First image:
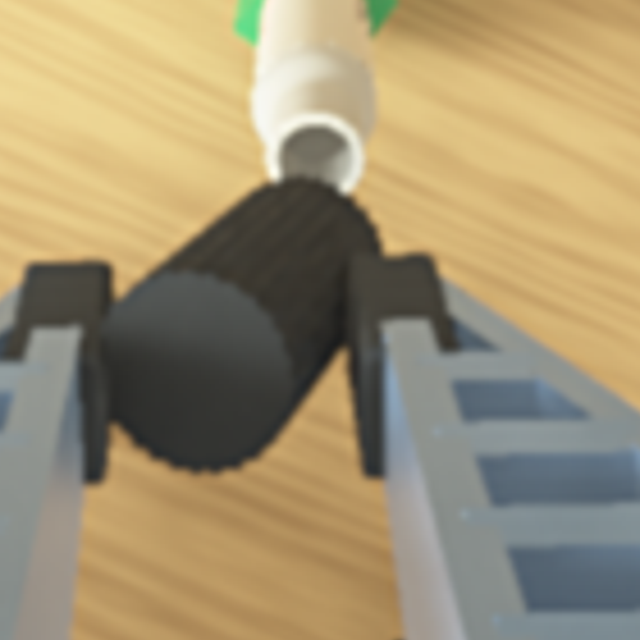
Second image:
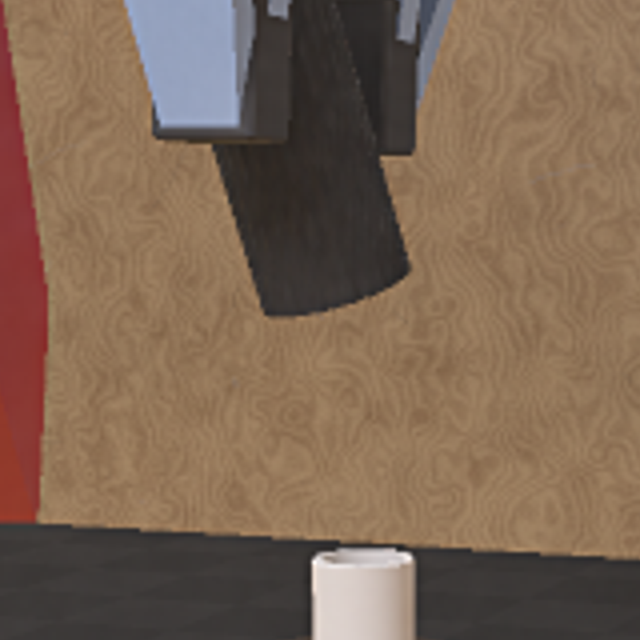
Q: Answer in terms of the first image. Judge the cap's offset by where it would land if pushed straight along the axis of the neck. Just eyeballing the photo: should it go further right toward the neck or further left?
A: It should go further right.

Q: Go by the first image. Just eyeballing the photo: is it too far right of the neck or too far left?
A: It's too far left.

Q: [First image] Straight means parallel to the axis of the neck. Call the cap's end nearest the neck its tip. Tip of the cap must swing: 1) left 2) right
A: 1

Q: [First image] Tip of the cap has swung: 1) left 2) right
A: 2

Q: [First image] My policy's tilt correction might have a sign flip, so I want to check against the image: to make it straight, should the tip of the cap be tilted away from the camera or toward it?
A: The tip should be tilted toward the camera.

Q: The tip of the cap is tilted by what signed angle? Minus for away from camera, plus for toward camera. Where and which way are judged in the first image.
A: -9°

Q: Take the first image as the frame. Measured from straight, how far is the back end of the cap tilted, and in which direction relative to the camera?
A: 9°, toward the camera

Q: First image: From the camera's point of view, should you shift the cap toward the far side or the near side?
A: The far side
